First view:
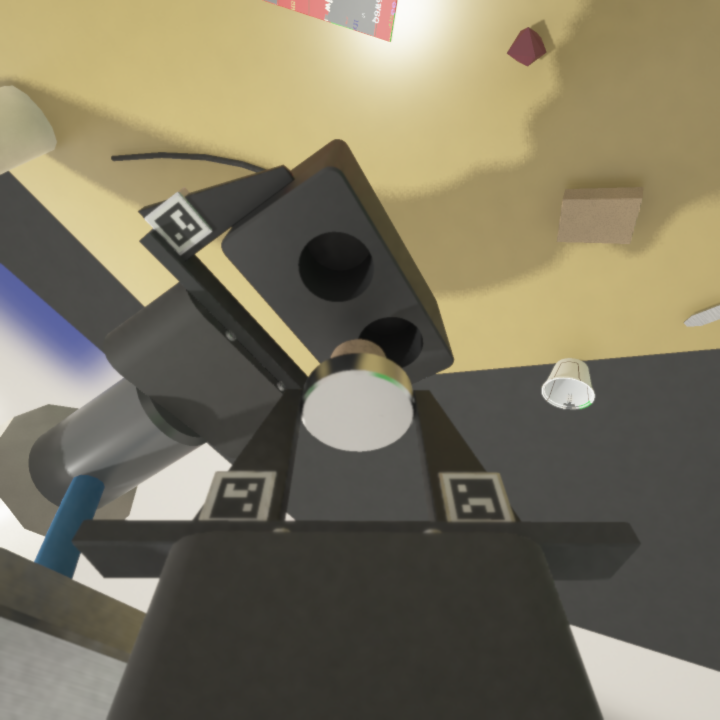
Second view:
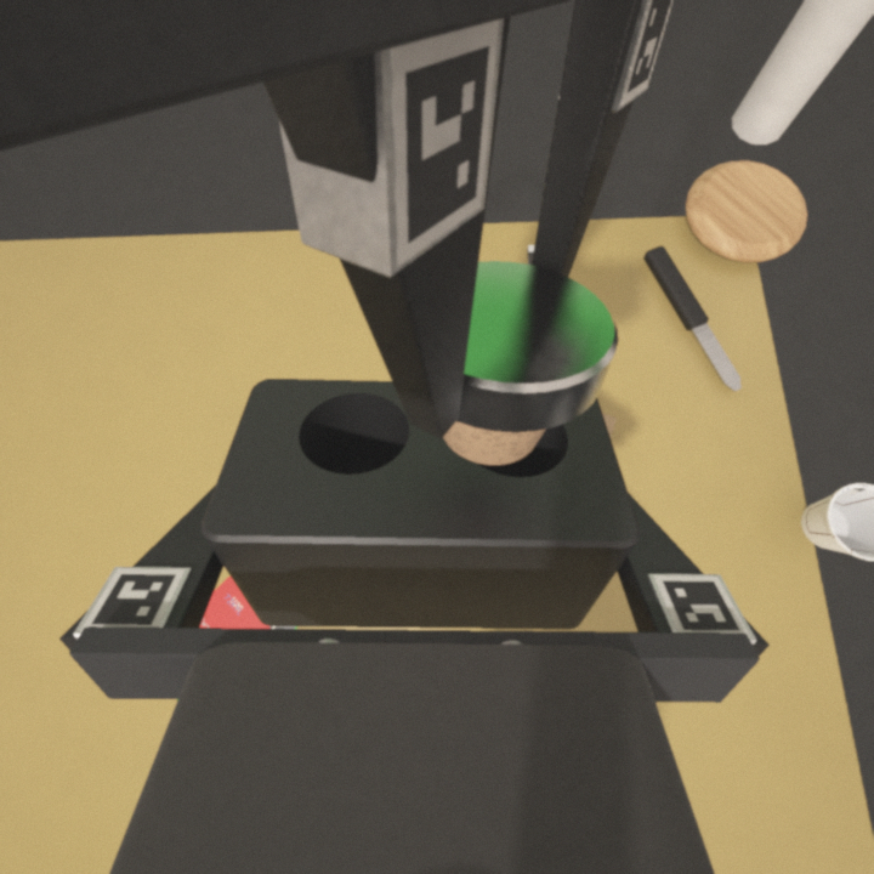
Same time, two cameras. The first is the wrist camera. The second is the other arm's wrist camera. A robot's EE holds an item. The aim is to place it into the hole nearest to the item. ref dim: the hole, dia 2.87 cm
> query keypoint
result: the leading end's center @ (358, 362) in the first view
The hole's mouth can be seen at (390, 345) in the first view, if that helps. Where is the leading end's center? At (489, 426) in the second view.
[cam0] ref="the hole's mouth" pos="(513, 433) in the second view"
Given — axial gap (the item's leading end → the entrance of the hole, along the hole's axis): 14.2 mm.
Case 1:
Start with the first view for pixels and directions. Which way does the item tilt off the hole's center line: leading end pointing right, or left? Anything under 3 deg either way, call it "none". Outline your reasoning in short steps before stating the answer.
Leading end at (358, 362)
20 mm back along its center line: (358, 396)
If it were straight, that would be at (358, 396)
The difference has a component of 0.0 px left
At about 2.75 px/mm, that's 0.0 / 2.75 = 0.0 mm
Its back end leans asin(0.0 / 20) = 0° that way
Answer: none
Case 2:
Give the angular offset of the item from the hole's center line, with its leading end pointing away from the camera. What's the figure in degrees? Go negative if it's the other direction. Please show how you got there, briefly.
If it were straight, the item would be seen about 39° from end-on
It's seen about 39° from end-on
Its back end leans 39 - 39 = 0°
Answer: 0
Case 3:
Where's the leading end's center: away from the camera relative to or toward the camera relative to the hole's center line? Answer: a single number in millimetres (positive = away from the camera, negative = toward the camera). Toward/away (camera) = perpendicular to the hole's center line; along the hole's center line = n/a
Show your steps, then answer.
The first view: leading end at (358, 362), hole at (390, 345)
The second view: leading end at (489, 426), hole at (513, 433)
Let g be the gap along the axis, d the offset away from the first view's camera, and s the offset to the right in the first view
s ≈ -13.6 mm
In the first view it looks 5.5 mm out along the axis: 0.59 g + 0.8 d + 0.05 s = 5.5
In the second view it looks 0.5 mm out along the axis: 0.68 g - 0.16 d + 0.71 s = 0.5
Solving: g = 14.3 mm, d = -2.8 mm
Answer: -2.8
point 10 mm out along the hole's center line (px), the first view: (391, 359)
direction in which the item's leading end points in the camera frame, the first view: [0.00, -0.62, 0.78]
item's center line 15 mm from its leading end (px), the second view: (497, 376)
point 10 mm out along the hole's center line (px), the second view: (519, 407)
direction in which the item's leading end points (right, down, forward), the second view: [-0.03, 0.66, 0.75]
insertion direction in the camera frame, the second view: [-0.03, 0.66, 0.75]
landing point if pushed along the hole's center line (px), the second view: (482, 465)
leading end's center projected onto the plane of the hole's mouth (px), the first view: (358, 341)
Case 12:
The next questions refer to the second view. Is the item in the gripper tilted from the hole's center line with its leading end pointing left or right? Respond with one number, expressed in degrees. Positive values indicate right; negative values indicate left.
0
